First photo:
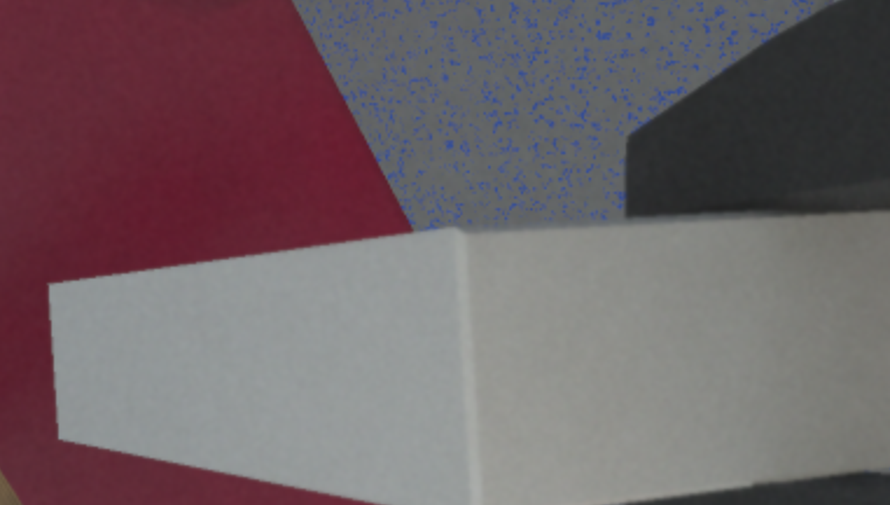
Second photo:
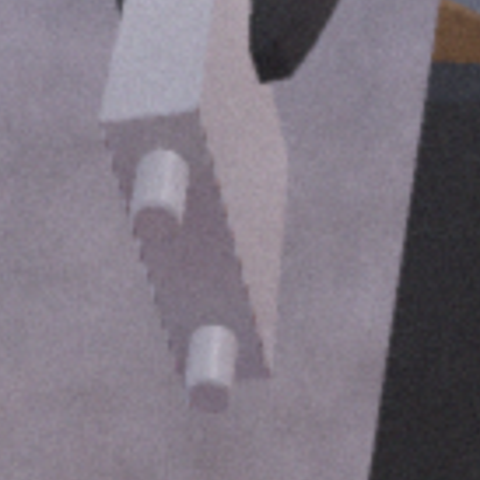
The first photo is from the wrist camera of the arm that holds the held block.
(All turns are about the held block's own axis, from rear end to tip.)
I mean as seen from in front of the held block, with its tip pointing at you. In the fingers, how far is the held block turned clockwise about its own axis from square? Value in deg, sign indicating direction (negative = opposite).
+4

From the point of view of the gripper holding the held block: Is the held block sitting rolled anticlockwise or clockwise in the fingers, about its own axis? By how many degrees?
Anticlockwise, 4 degrees
